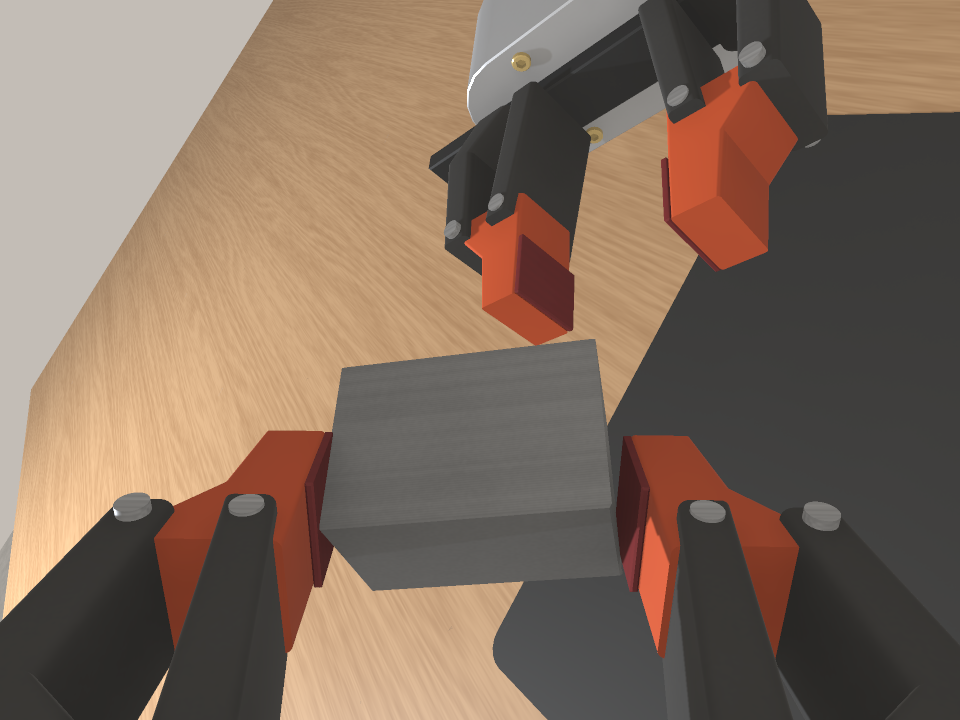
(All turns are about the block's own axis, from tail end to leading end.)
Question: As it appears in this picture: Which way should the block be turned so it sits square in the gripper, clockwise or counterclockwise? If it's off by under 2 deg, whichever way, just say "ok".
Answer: Clockwise
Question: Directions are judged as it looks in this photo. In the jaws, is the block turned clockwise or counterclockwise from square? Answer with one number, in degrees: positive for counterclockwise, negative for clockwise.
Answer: 12
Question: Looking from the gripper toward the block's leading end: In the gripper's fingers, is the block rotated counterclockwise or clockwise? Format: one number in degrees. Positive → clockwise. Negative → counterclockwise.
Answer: -12
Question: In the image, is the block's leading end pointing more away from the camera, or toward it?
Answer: Away
